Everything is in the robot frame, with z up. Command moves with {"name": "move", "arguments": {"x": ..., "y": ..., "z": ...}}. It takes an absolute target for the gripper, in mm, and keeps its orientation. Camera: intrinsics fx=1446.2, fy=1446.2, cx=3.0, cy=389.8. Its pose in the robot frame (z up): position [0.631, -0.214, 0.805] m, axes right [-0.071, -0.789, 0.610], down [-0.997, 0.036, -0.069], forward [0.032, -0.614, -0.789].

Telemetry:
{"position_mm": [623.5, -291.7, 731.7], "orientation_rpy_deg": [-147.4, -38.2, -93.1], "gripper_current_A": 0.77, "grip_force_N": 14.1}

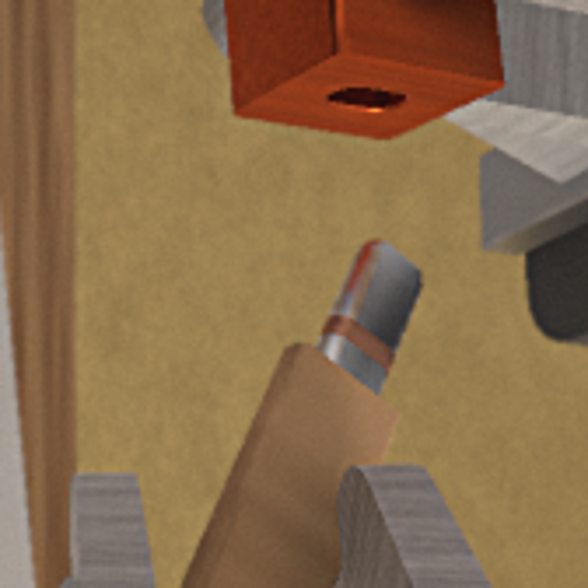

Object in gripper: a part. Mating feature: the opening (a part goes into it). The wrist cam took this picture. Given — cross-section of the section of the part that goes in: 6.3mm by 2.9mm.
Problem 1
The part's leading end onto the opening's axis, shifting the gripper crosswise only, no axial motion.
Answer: {"name": "move", "arguments": {"x": 623.4, "y": -291.9, "z": 730.5}}
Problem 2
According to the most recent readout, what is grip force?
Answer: 14.1 N
